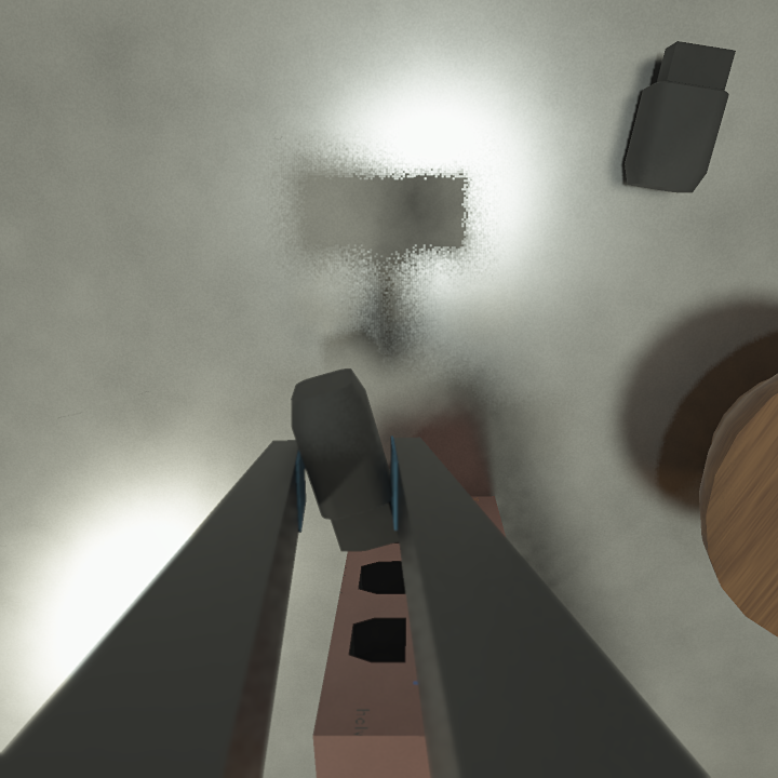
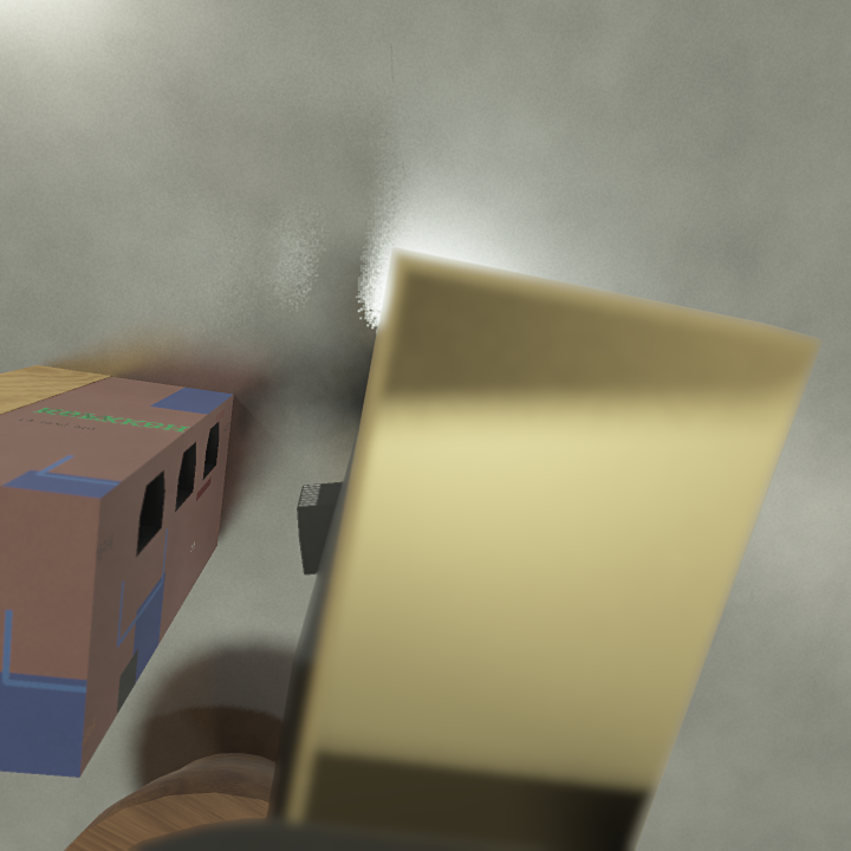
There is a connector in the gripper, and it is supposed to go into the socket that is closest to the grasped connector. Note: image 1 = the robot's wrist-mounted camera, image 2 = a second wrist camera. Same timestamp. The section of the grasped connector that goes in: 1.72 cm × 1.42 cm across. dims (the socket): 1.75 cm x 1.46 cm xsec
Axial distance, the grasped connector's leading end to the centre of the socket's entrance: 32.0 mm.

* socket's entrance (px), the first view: (378, 638)
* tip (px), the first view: (369, 531)
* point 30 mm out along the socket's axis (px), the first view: (373, 537)
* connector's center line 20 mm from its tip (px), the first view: (346, 459)
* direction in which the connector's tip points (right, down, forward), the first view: [0.26, 0.92, 0.28]
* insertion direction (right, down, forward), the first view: [0.03, 0.96, 0.29]
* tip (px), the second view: (303, 526)
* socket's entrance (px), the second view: (152, 509)
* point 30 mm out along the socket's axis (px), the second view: (294, 527)
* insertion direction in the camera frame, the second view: [-0.98, -0.14, -0.11]
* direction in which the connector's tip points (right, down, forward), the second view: [-0.99, 0.09, -0.05]
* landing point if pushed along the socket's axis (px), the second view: (151, 507)
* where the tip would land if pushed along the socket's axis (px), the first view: (374, 641)
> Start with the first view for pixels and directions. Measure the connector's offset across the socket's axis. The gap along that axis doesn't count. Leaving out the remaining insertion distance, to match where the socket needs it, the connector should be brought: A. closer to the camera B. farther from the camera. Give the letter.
B
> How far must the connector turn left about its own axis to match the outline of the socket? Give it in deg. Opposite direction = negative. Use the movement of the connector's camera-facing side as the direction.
6
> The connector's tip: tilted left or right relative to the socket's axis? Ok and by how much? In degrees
right, 13°
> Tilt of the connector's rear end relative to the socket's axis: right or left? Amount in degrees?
left, 13°
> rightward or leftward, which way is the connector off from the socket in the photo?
leftward
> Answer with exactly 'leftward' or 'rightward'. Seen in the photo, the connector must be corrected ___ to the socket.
rightward
